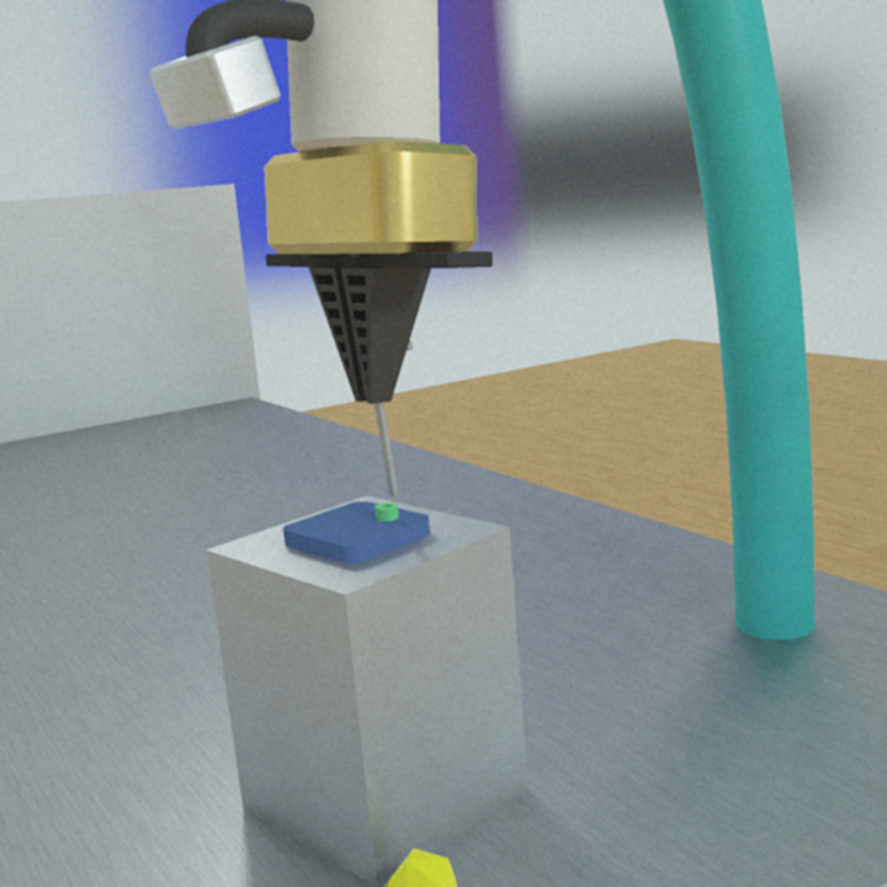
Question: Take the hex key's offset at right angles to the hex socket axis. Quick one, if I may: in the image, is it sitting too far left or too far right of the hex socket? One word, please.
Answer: right
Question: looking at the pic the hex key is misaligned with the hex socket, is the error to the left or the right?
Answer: to the right
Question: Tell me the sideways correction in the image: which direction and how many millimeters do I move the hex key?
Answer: Left, 3.7 mm
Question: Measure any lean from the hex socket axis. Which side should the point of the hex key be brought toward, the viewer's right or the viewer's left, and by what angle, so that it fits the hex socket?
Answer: The viewer's left, 4°
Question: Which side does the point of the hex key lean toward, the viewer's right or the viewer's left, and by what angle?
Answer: The viewer's right, 4°
